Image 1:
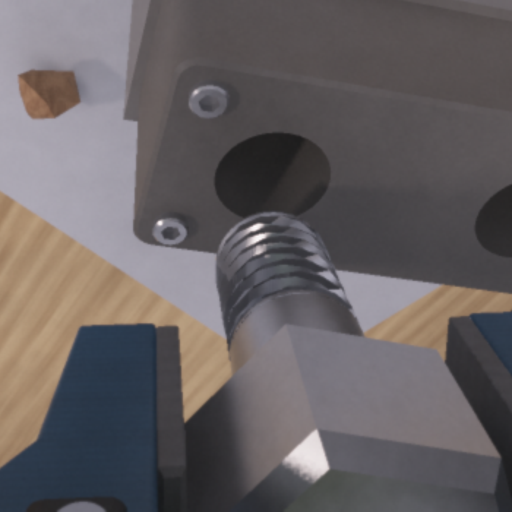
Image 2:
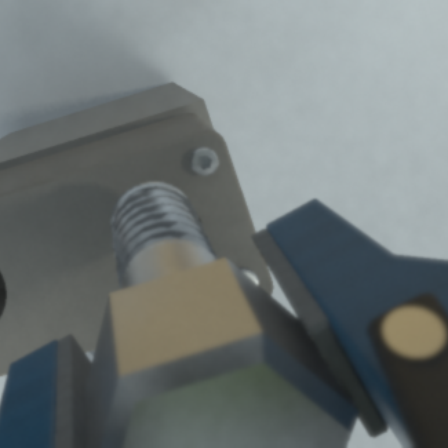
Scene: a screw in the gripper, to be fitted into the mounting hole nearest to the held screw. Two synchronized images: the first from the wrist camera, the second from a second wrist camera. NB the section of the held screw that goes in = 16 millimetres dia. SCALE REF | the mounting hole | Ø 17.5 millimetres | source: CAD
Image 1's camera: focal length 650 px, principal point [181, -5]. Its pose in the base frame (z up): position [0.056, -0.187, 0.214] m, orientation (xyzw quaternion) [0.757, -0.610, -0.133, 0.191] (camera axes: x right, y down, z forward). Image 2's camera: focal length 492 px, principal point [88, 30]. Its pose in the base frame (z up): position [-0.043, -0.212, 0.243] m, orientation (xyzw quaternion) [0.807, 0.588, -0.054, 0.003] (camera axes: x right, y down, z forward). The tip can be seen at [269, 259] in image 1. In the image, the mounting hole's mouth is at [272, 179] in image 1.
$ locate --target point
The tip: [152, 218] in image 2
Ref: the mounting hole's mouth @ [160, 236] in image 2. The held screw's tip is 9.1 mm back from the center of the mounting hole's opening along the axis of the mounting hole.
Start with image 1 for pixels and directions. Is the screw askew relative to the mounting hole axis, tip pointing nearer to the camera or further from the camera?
Further
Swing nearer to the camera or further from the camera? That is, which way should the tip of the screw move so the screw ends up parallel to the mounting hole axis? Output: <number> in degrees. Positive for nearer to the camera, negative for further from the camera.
16
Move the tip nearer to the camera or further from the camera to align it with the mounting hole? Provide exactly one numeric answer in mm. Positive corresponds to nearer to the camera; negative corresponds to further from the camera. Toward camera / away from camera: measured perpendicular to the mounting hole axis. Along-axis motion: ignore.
6
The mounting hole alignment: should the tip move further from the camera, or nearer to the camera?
Nearer
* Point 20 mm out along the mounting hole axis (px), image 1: [298, 294]
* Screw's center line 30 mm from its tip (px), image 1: [324, 442]
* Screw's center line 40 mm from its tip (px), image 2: [216, 431]
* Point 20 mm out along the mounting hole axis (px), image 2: [167, 280]
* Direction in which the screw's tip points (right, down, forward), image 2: [-0.04, -0.19, 0.98]
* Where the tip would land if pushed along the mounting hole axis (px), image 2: [150, 204]
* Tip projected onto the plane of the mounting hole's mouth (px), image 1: [260, 211]
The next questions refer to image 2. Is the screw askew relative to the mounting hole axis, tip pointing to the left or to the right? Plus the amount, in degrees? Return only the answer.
Left, 6°
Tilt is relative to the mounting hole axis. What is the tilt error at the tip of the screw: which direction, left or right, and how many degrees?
Left, 6°
